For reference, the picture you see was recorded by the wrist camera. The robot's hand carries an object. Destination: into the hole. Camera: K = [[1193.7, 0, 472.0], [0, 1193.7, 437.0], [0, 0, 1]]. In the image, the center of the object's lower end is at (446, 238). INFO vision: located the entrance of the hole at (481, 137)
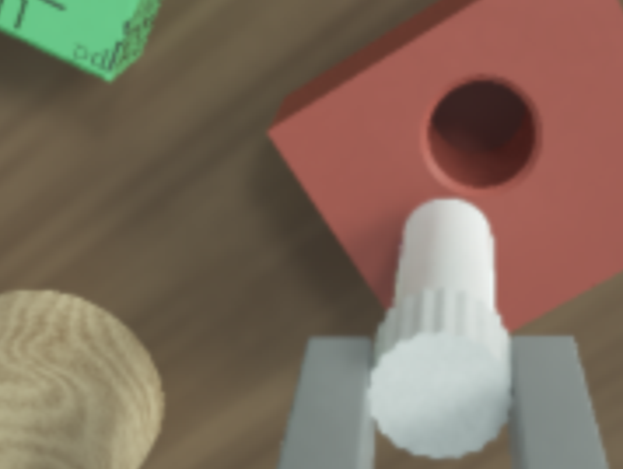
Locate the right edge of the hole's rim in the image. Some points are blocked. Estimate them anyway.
(535, 133)
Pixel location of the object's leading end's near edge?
(443, 200)
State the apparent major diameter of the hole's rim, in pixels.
109 px
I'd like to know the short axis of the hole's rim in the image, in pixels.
108 px
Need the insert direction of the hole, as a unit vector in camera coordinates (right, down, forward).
[-0.03, -0.47, 0.88]
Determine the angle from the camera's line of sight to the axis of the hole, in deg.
13.9°
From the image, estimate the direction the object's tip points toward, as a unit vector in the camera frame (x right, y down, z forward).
[0.00, -0.51, 0.86]
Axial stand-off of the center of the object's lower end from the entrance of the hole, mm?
Can't tell exactly when looking along the axis: roughly 0 to 10 mm. A look from the side would settle it.
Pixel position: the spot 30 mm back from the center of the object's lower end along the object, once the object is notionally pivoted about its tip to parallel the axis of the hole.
(449, 336)
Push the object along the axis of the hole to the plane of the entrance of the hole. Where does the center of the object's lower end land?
(446, 237)
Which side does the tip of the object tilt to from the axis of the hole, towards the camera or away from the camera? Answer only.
towards
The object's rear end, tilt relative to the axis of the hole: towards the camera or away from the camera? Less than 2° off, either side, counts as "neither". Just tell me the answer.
away
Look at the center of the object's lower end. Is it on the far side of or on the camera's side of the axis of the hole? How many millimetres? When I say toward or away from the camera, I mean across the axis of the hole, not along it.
far side, 11.7 mm
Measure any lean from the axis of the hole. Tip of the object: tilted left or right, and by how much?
Right by 1.5°
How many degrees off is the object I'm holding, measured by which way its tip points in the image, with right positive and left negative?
1.5°
